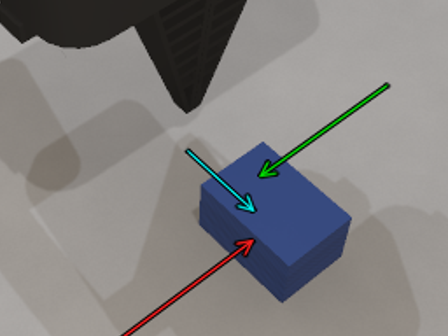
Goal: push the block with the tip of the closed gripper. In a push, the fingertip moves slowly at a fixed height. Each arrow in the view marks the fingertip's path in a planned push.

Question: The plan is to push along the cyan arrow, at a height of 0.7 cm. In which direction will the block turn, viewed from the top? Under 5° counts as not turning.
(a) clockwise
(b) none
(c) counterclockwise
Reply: b
